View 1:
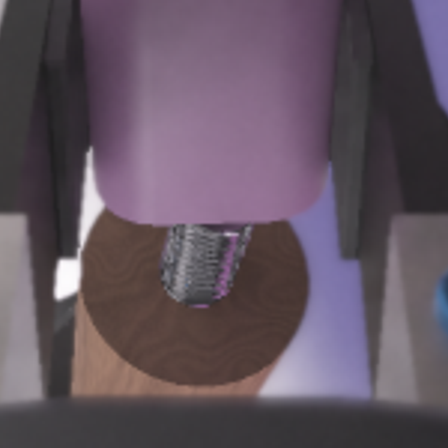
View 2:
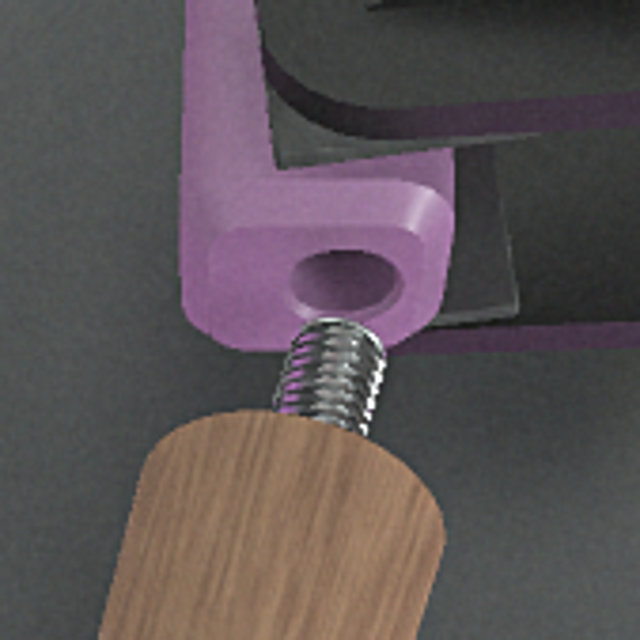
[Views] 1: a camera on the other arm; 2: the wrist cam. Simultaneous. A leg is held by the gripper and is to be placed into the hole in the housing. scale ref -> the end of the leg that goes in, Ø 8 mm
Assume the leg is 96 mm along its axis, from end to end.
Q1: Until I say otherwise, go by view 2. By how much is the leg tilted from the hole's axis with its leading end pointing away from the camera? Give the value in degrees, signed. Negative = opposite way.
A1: 8
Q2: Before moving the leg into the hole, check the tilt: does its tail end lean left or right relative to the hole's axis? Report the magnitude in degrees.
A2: 13° left
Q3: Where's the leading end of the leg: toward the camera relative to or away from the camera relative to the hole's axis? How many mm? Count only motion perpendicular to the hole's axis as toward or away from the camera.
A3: 1 mm away
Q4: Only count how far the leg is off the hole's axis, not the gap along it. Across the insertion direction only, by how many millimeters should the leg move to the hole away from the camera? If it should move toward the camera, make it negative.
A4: -1 mm
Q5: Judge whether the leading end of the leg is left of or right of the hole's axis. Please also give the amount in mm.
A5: 0 mm
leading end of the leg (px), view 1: (220, 197)
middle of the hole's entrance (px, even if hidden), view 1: (205, 166)
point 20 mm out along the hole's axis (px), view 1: (204, 296)
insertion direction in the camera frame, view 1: [0.00, -0.74, -0.67]
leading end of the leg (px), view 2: (339, 347)
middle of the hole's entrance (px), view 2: (342, 288)
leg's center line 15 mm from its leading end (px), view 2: (297, 492)
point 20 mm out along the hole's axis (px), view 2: (341, 505)
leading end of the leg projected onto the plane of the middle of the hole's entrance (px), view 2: (339, 298)
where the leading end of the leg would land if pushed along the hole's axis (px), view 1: (220, 164)
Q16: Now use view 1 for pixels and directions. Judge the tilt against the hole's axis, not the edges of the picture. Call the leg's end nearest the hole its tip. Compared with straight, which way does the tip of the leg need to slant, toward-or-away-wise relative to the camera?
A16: Away from the camera
